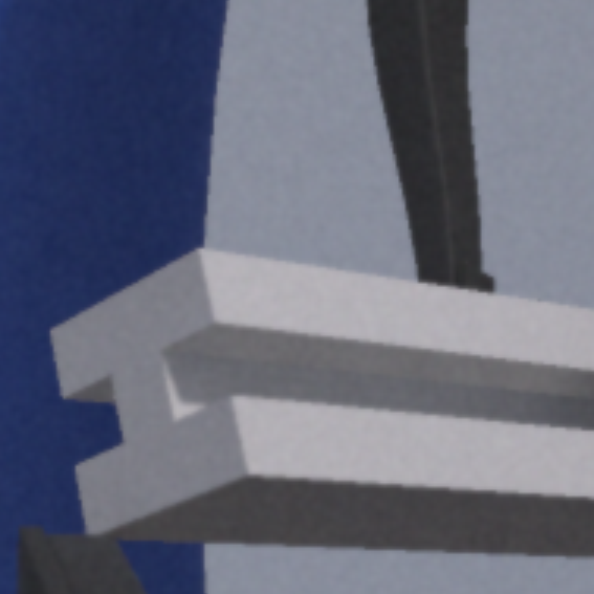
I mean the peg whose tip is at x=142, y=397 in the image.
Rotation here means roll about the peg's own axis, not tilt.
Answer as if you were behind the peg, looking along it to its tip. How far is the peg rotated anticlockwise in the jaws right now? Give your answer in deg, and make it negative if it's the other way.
-7
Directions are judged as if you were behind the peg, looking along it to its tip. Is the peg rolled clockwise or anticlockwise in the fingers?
clockwise
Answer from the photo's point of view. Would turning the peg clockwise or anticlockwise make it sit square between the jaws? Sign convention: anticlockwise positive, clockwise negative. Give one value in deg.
-7
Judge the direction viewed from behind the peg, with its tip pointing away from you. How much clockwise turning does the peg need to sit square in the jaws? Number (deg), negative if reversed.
-7
